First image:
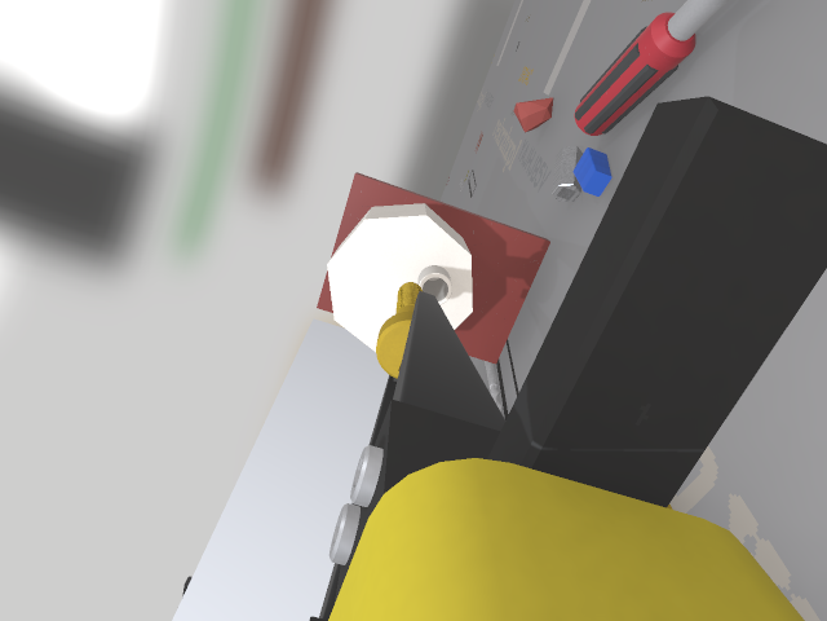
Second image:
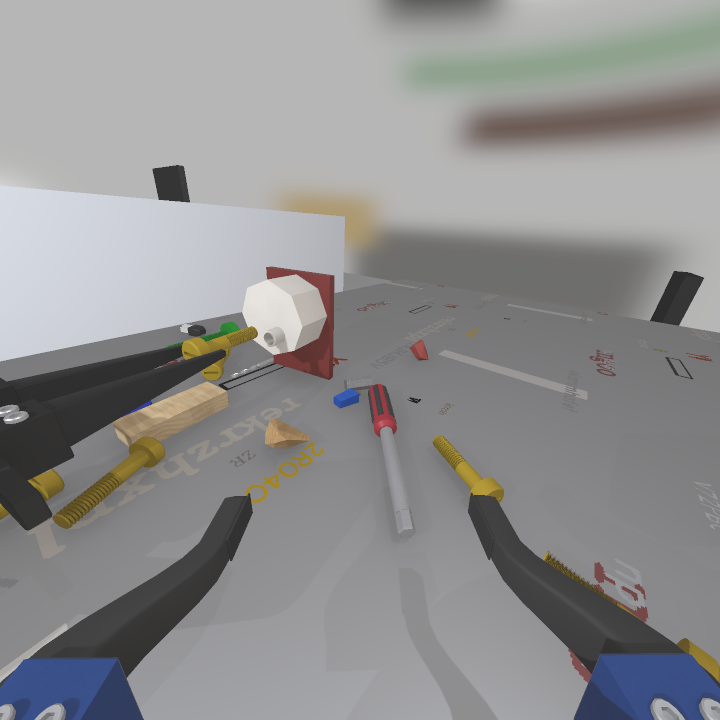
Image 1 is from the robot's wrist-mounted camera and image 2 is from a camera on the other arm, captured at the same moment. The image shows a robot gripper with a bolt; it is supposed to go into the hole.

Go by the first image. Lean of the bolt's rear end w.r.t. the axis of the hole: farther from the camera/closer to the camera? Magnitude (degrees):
0°
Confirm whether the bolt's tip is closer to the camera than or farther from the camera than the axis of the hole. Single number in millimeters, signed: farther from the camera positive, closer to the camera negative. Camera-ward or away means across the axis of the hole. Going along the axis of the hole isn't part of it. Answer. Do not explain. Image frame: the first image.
-4.0
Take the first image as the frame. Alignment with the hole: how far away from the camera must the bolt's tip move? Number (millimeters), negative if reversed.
+4.0
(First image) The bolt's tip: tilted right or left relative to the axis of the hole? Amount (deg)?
0°
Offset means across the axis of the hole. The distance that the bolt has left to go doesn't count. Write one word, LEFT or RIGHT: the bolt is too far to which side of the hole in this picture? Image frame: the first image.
LEFT
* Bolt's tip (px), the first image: (410, 293)
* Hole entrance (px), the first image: (435, 289)
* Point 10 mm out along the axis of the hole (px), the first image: (436, 297)
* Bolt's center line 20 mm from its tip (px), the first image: (410, 311)
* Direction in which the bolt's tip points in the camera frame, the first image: [0.00, -0.35, 0.94]
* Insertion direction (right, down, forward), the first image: [0.00, -0.35, 0.94]
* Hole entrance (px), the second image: (268, 339)
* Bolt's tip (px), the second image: (253, 332)
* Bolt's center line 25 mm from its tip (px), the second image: (227, 341)
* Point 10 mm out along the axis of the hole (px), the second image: (259, 342)
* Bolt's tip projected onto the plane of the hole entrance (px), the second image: (267, 326)
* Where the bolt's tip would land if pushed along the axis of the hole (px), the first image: (410, 282)
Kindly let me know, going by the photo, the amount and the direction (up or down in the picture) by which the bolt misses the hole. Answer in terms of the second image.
Up, 9.7 mm
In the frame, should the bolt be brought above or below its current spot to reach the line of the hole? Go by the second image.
Below
